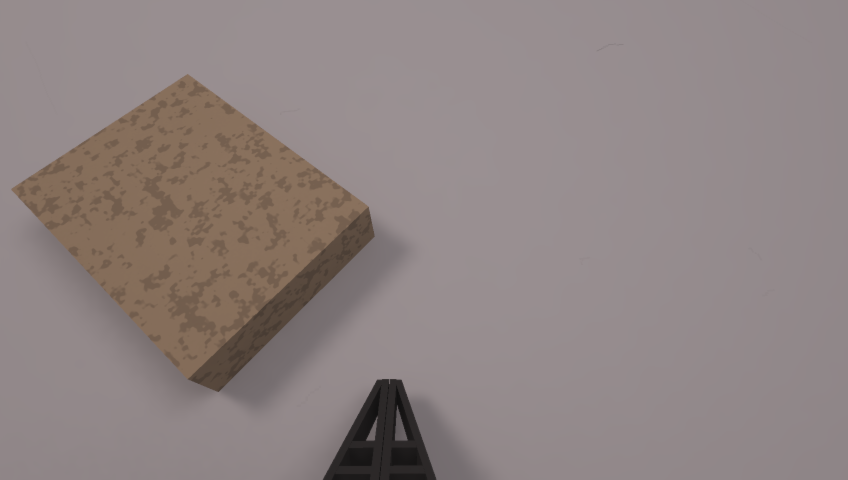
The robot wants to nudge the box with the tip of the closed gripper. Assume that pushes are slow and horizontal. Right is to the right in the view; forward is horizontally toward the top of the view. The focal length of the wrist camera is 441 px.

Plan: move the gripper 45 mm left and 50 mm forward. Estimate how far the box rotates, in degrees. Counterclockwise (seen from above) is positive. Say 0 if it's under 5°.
7
